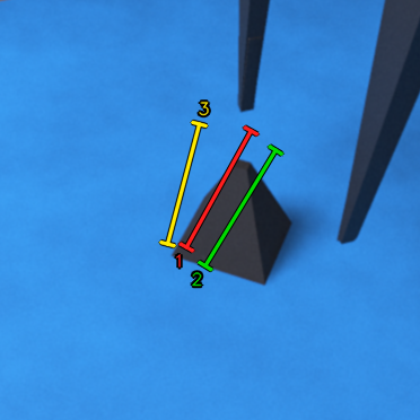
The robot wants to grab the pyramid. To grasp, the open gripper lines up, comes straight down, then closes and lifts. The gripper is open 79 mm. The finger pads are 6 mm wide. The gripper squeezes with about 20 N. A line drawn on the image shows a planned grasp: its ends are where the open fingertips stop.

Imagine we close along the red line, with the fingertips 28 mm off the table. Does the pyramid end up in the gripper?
Yes.
